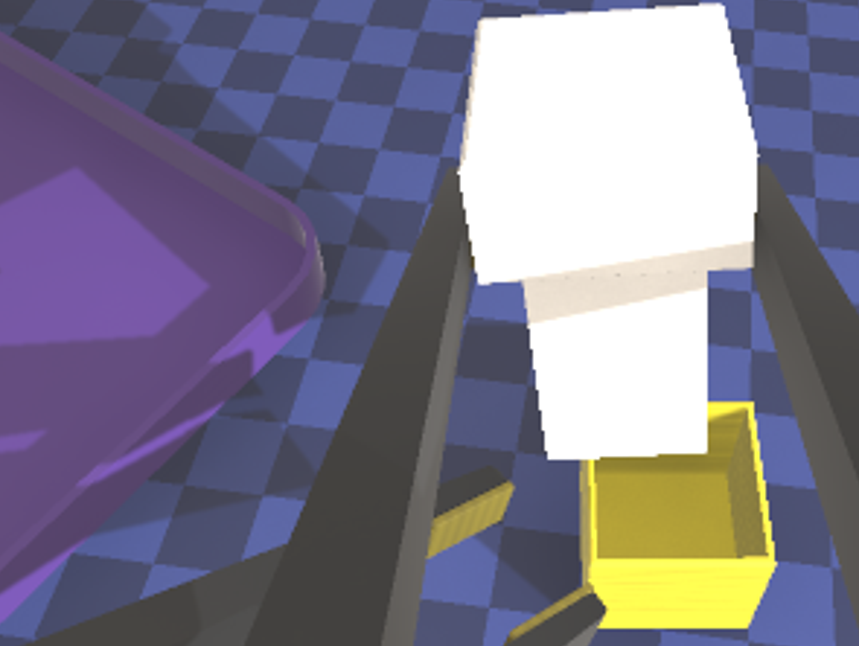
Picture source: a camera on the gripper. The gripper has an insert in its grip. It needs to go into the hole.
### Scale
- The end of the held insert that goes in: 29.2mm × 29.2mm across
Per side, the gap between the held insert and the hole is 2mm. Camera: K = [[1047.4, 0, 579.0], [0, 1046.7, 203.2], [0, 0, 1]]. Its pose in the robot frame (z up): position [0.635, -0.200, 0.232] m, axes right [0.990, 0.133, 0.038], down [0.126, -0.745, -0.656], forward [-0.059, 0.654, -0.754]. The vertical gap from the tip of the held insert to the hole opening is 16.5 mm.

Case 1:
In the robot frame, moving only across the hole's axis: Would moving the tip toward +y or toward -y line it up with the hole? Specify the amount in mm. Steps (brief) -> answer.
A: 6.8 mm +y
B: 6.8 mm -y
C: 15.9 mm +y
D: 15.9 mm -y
Move to the right ≈ 13.2 mm, along [1.00, -0.07, 0.00]
Move further from the camera ≈ -5.9 mm, along [0.07, 1.00, 0.00]
y: 13.2 × -0.07 + -5.9 × 1.0 = -6.8 mm
=> B

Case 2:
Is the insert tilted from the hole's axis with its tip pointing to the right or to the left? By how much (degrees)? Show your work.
Tip at [623, 398]
50 mm back along its center line: [611, 204]
If it were straight, that would be at [645, 238]
The difference has a component of 41.6 px to the left
At about 6.11 px/mm, that's 41.6 / 6.11 = 6.8 mm
Its upper end leans asin(6.8 / 50) = 8° that way, so its tip points to the right
=> Right, 8 deg

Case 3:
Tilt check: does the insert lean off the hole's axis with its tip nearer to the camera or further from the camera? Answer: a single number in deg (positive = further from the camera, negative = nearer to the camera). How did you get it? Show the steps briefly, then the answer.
If it were straight, the insert would be seen about 31° from end-on
It's seen about 40° from end-on
Its upper end leans 40 - 31 = 9° further from the camera, so its tip points nearer to the camera
=> -9

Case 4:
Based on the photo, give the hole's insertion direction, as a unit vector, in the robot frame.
[0.00, 0.00, -1.00]

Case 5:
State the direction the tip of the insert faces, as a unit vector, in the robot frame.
[0.13, -0.15, -0.98]

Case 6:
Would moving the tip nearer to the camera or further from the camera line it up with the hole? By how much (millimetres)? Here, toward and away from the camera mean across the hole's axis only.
Nearer, 5.9 mm

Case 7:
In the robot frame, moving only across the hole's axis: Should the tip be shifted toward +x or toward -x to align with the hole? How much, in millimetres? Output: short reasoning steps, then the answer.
Move to the right ≈ 13.2 mm, along [1.00, -0.07, 0.00]
Move further from the camera ≈ -5.9 mm, along [0.07, 1.00, 0.00]
x: 13.2 × 1.0 + -5.9 × 0.07 = 12.8 mm
=> +x, 12.8 mm
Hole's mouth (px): [676, 478]
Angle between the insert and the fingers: 77 deg
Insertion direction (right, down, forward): [-0.04, 0.66, 0.75]
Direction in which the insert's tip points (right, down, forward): [0.07, 0.77, 0.64]
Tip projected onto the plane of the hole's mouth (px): [617, 439]
